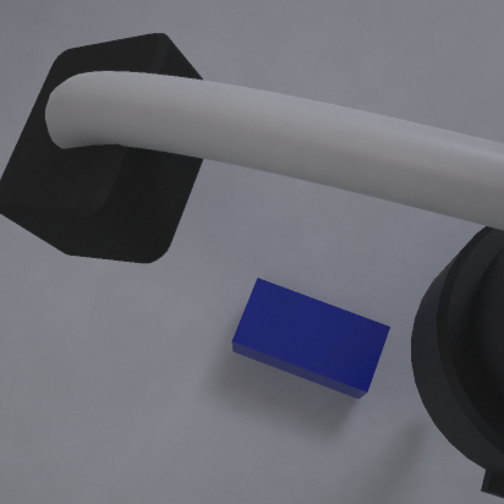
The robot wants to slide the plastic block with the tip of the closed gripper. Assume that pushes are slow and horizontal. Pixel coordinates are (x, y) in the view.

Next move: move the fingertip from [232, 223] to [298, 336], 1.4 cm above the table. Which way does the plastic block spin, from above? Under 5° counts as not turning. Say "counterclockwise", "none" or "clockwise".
counterclockwise
